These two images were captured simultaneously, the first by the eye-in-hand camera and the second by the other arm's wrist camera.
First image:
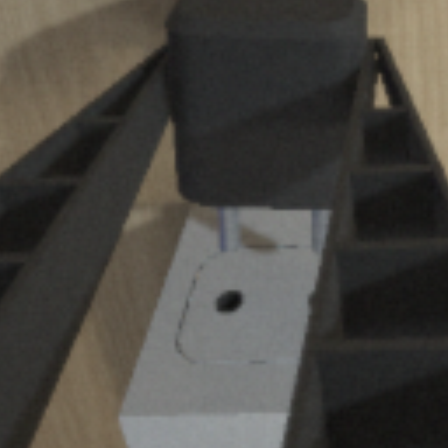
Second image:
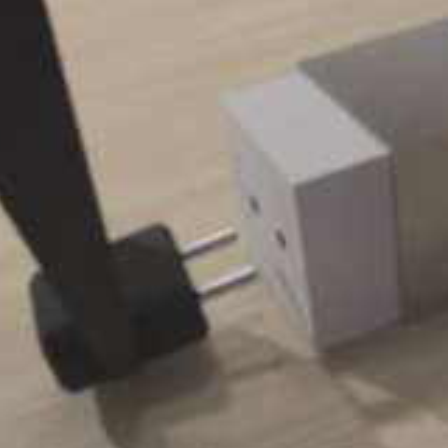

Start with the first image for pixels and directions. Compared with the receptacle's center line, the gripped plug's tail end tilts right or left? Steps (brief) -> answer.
Leading end at (276, 248)
50 mm back along its center line: (270, 30)
If it were straight, that would be at (241, 48)
The difference has a component of 31.9 px right
At about 5.57 px/mm, that's 31.9 / 5.57 = 5.7 mm
Its tail end leans asin(5.7 / 50) = 7° that way, so its leading end points left
Final answer: right

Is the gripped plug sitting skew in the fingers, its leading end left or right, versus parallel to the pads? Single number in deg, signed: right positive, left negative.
-5

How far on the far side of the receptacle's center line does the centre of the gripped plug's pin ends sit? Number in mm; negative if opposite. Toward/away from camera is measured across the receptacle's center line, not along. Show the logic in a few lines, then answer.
The first image: leading end at (276, 248), receptacle at (275, 300)
The second image: leading end at (245, 252), receptacle at (267, 221)
Let g be the gap along the axis, d the offset away from the first image's camera, and s the offset to the right in the first image
s ≈ 1.9 mm
In the first image it looks 9.9 mm out along the axis: 0.68 g + 0.74 d - 0.01 s = 9.9
In the second image it looks 8.1 mm out along the axis: 0.97 g + 0.08 d + 0.23 s = 8.1
Solving: g = 7.4 mm, d = 6.6 mm
Final answer: 6.6

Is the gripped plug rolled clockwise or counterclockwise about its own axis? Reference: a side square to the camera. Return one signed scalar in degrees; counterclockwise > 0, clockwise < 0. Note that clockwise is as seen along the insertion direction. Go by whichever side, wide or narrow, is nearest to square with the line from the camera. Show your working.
Across its leading end, its midline runs from (219, 246) to (332, 249)
Square to the camera, that would run from (218, 253) to (332, 242)
So it's rolled about 11° clockwise
Final answer: -11

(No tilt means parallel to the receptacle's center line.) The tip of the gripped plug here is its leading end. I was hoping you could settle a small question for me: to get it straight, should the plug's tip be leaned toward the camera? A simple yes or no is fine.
No

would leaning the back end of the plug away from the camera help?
no

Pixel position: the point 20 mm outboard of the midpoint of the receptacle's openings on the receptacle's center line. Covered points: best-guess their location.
(262, 228)

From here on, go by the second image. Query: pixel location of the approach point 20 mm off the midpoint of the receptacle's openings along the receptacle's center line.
(196, 246)

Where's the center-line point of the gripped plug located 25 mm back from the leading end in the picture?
(158, 288)

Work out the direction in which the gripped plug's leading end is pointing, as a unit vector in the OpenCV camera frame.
[0.92, -0.37, 0.13]

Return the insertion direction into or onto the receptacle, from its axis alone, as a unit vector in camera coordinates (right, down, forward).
[0.91, -0.31, 0.27]

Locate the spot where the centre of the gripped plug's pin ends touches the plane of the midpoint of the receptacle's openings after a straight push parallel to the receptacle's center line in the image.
(271, 243)

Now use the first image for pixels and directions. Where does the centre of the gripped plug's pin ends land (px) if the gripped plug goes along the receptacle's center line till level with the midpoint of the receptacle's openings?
(280, 273)

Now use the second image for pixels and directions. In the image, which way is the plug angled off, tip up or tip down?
Tip up

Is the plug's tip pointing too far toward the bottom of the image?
No
